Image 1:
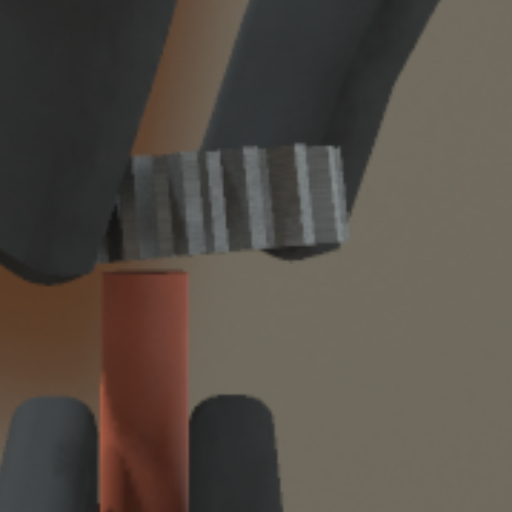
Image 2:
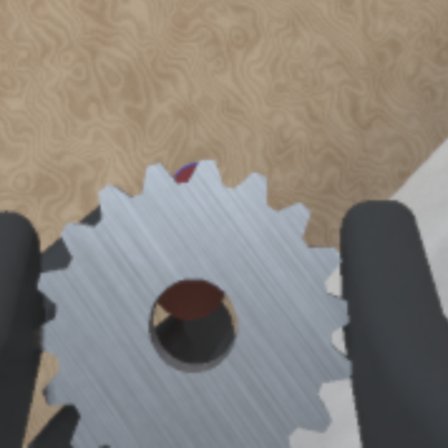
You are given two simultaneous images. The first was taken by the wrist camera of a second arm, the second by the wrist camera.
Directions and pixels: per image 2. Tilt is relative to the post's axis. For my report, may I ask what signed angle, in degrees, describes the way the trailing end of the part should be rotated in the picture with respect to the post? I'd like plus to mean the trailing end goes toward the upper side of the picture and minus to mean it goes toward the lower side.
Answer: -5°
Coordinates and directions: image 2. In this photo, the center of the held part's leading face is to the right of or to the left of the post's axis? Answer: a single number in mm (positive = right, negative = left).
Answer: 0.6
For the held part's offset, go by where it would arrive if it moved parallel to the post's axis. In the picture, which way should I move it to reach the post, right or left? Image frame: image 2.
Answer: left
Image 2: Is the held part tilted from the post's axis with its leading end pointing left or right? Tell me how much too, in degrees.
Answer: 1° right
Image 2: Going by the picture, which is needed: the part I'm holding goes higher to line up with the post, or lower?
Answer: higher
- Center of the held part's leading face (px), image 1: [181, 256]
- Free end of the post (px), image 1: [145, 272]
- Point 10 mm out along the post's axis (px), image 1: [144, 153]
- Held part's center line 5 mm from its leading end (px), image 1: [175, 195]
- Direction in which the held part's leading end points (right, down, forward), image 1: [0.09, 0.97, -0.21]
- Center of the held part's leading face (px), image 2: [195, 319]
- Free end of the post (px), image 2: [189, 278]
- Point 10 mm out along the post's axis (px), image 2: [187, 293]
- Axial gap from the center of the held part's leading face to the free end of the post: 1.4 mm
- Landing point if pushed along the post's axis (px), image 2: [195, 317]
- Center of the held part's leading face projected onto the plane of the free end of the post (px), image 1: [181, 272]
